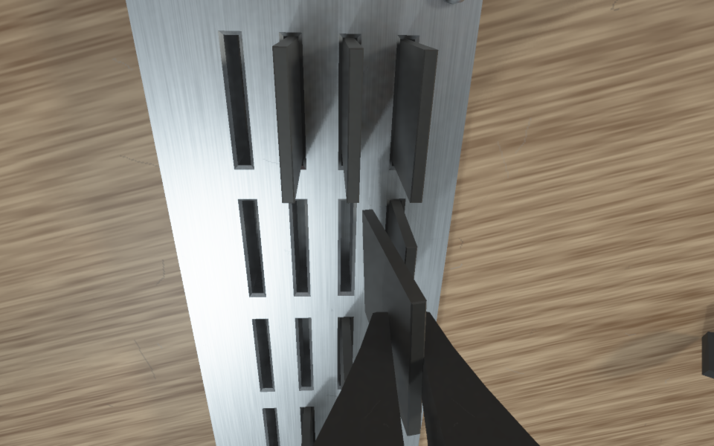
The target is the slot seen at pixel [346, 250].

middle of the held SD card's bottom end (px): [368, 262]
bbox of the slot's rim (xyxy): [340, 201, 353, 293]
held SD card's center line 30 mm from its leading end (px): [412, 364]
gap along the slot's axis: 9.9 mm
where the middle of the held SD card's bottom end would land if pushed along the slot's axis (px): [364, 239]
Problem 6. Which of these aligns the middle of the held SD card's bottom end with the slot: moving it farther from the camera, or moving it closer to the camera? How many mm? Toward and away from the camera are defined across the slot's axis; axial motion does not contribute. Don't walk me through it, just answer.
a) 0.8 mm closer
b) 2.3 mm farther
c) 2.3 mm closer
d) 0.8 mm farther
b
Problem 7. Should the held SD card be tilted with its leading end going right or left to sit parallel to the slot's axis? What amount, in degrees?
right, 7°
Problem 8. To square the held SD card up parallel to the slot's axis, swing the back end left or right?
left
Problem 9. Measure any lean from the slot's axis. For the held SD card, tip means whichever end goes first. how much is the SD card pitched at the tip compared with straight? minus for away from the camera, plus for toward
-3°
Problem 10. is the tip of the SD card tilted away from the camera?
yes
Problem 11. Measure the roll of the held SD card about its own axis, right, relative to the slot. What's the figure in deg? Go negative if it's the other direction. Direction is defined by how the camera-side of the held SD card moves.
-3
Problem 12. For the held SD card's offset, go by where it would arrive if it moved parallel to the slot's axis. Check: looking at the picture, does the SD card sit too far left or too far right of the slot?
Too far right
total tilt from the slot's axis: 8°
